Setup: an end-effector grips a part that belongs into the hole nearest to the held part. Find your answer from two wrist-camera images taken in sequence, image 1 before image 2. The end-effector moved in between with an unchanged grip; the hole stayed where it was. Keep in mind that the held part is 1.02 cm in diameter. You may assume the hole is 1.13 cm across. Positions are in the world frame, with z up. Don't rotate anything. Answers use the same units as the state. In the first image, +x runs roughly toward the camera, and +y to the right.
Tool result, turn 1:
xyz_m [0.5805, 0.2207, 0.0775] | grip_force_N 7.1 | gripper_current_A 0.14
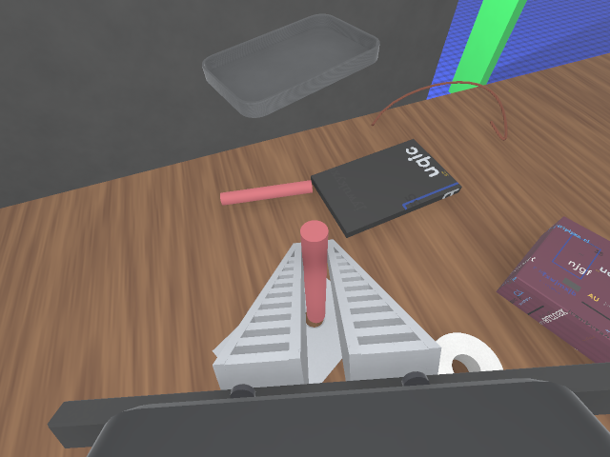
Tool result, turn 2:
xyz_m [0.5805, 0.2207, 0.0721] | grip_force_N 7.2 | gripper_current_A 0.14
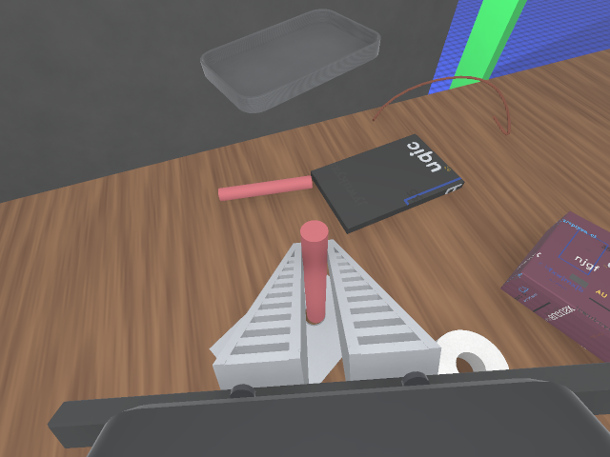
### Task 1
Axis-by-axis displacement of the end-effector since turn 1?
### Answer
[0.0000, 0.0000, -0.0054]
